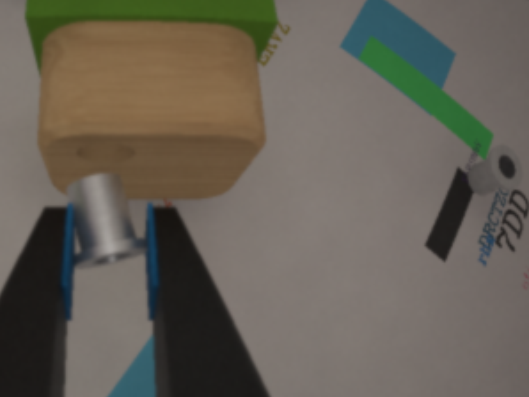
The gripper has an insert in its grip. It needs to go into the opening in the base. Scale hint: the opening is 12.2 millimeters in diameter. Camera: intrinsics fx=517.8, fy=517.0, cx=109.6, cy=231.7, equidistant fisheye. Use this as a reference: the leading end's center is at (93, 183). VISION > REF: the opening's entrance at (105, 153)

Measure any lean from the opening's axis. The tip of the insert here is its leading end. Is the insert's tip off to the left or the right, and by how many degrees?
The left, 13.7°

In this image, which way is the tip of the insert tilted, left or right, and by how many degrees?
Left, 13.7 degrees

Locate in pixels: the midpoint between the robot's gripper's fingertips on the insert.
(110, 222)

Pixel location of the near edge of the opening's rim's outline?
(106, 142)

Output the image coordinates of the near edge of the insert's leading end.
(93, 175)

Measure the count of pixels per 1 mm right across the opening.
4.8

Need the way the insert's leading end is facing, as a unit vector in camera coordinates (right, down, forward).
[-0.24, -0.95, 0.19]

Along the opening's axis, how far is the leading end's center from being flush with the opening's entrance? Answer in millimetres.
6.4 mm

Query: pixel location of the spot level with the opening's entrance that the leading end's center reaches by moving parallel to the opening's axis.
(93, 155)

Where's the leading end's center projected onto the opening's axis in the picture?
(105, 181)
